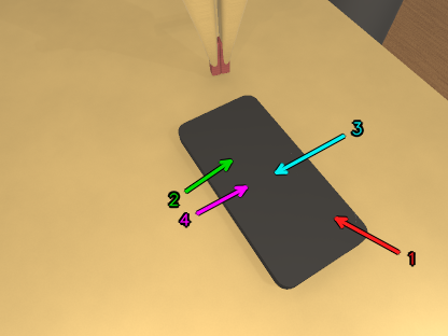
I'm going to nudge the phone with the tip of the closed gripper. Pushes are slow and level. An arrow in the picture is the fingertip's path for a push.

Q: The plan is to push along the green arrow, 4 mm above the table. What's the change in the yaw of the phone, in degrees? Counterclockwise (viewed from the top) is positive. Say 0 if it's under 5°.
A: -19

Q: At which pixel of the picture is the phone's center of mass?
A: (264, 179)

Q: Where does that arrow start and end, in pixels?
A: From (186, 191) to (230, 161)
